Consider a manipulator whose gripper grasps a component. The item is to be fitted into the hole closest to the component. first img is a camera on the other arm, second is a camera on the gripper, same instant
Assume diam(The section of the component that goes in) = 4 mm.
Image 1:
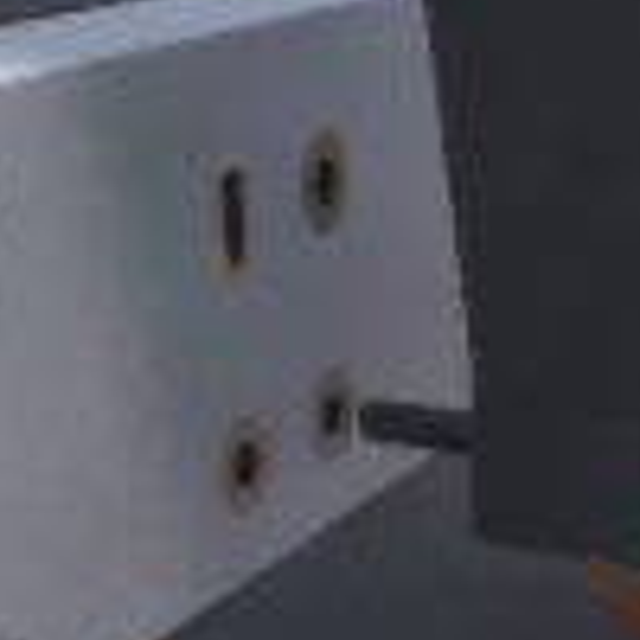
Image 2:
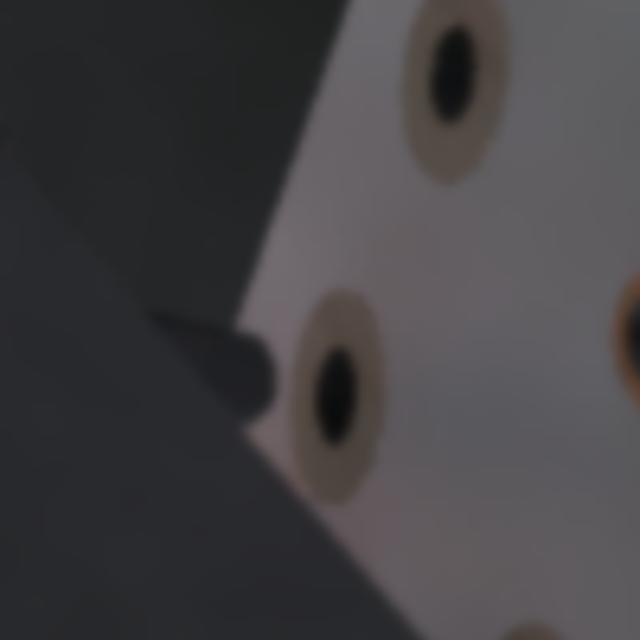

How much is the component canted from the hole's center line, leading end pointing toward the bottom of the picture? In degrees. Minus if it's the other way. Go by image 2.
0
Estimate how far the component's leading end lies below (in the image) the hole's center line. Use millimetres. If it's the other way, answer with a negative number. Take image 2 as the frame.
0.0
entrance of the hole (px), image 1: (332, 414)
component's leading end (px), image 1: (363, 418)
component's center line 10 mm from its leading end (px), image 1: (460, 432)
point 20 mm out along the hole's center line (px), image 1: (528, 441)
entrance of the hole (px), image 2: (336, 396)
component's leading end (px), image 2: (264, 382)
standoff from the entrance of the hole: 3.3 mm
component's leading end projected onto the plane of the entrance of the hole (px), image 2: (336, 396)
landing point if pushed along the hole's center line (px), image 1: (332, 414)
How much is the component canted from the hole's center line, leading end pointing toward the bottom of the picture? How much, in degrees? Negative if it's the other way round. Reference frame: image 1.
0
